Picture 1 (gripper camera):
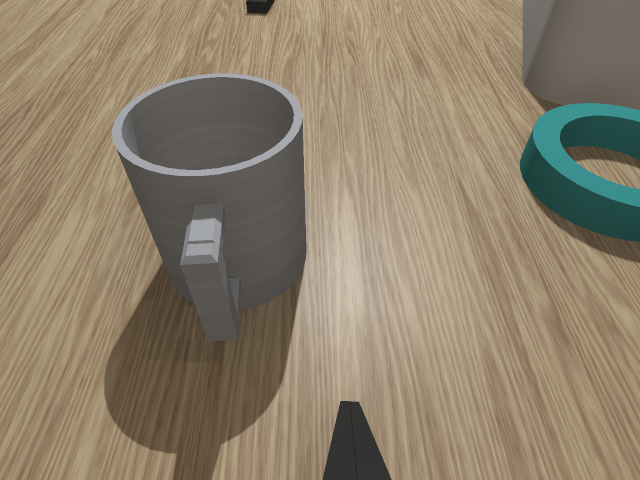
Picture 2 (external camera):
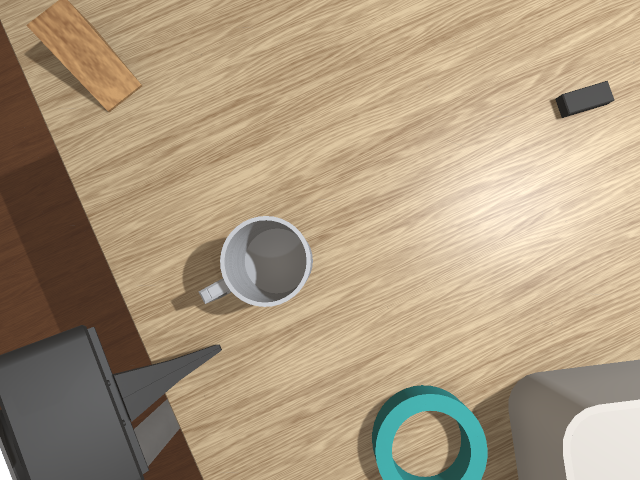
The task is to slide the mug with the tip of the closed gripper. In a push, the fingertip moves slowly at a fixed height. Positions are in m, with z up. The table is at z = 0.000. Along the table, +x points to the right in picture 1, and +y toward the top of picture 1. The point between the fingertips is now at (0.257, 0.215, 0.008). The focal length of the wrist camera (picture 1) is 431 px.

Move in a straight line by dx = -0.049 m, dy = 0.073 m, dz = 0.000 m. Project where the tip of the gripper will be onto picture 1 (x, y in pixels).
(245, 266)

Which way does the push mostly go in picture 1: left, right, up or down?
up

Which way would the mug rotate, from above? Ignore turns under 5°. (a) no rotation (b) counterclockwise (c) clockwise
a

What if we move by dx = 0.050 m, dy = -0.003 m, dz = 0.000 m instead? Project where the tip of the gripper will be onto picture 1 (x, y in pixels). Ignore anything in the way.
(479, 420)
